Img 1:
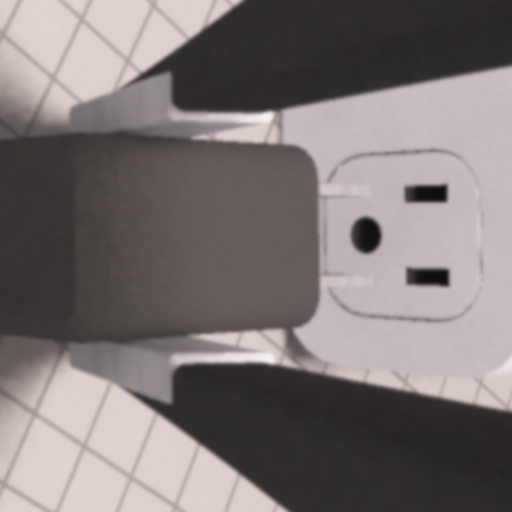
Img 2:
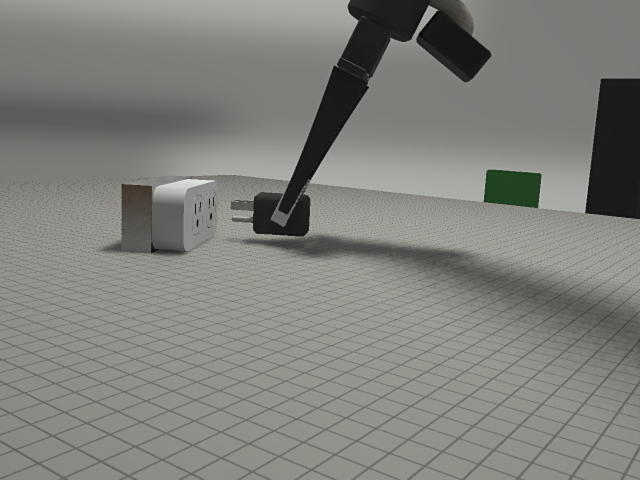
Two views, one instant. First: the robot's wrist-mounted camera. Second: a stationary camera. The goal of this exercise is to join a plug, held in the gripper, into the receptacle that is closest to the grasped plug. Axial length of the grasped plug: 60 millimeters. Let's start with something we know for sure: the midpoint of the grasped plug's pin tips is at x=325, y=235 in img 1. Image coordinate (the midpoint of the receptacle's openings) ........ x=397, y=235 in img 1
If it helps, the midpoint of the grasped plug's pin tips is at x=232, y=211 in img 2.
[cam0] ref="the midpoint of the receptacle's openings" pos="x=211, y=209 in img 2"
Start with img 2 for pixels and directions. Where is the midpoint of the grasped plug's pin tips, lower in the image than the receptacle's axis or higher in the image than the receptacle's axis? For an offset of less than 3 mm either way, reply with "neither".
neither

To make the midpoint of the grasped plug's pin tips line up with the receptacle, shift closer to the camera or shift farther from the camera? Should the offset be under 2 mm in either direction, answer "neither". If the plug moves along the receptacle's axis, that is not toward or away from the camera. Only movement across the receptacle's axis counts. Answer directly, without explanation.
neither

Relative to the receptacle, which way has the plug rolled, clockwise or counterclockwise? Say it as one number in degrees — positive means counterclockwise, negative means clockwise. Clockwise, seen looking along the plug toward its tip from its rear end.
0
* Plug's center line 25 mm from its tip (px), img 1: x=208, y=235
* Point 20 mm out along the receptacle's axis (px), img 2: x=236, y=210
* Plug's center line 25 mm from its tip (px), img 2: x=264, y=213
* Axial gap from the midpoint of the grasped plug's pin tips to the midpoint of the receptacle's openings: 17 mm
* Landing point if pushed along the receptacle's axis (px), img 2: x=211, y=209
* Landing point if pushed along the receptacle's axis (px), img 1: x=394, y=235

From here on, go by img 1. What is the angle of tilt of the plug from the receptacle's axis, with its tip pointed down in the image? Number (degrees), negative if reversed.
0

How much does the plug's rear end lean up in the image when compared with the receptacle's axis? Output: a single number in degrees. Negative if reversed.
0
